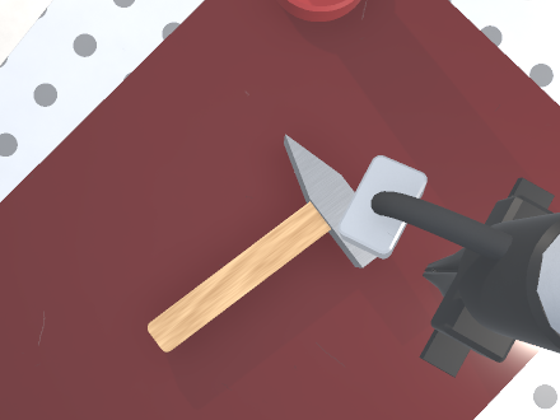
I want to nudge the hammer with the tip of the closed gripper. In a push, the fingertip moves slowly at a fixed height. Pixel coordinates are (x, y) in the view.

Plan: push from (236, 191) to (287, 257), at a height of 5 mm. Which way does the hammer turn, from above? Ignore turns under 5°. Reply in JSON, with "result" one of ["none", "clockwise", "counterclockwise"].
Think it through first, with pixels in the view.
In the view, it goes mostly down.
The center of mass is at (329, 214).
The push's line passes left of the center of mass.
Pushing down, left of the center of mass, turns it counterclockwise.
Answer: {"result": "counterclockwise"}
